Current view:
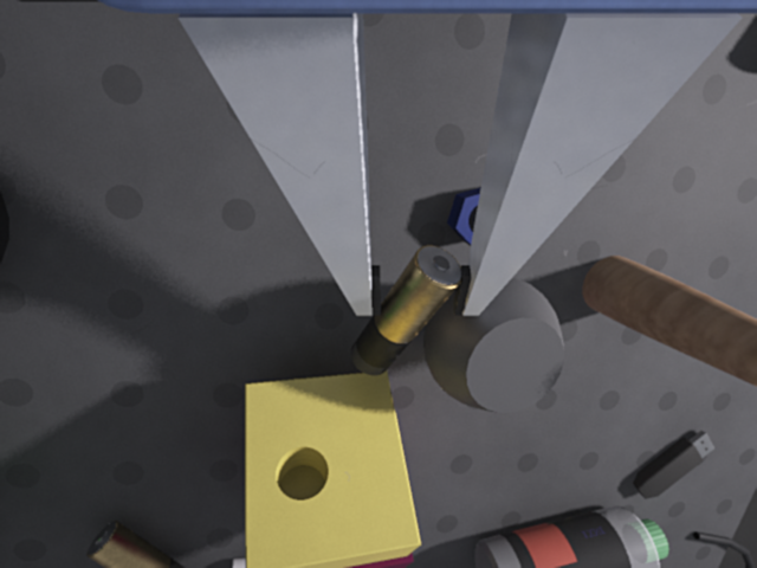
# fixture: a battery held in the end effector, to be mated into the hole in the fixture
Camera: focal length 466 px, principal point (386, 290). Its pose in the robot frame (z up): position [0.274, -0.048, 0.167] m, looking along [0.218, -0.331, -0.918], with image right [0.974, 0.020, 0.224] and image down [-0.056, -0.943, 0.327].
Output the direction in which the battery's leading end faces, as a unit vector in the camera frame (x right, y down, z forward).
[-0.39, 0.58, 0.71]

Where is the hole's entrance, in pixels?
(302, 472)

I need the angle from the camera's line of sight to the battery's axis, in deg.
37°

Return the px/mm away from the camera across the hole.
3.4

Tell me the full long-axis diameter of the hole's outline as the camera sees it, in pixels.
55 px

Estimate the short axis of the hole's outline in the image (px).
51 px

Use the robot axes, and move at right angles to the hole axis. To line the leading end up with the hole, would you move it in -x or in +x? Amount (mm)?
-x, 24.8 mm

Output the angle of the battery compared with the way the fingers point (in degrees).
23°

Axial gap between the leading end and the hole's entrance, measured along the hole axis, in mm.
9.3 mm

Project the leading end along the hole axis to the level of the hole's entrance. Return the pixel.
(367, 369)

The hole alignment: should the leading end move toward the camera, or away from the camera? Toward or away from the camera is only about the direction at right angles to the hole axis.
Toward

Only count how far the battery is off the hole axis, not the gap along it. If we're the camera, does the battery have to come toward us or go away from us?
toward us

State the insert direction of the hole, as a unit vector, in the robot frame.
[0.00, -0.82, -0.57]

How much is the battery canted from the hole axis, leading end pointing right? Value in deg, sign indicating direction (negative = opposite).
-14

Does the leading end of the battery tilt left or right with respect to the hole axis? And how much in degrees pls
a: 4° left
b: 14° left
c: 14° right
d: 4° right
b

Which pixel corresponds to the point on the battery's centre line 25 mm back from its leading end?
(400, 317)

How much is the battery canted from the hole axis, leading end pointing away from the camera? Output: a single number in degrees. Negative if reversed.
-4

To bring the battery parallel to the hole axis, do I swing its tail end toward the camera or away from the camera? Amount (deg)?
Toward, 4°

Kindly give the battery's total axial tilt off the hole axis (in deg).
15°
